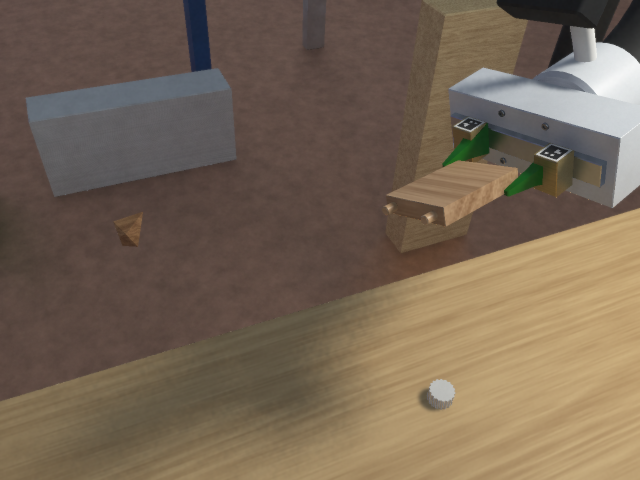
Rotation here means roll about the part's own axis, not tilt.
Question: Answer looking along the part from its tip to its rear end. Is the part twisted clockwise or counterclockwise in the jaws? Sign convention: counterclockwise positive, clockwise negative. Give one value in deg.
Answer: 12
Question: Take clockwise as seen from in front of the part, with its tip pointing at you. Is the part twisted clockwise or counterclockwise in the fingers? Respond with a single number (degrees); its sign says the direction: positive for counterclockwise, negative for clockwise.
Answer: 12
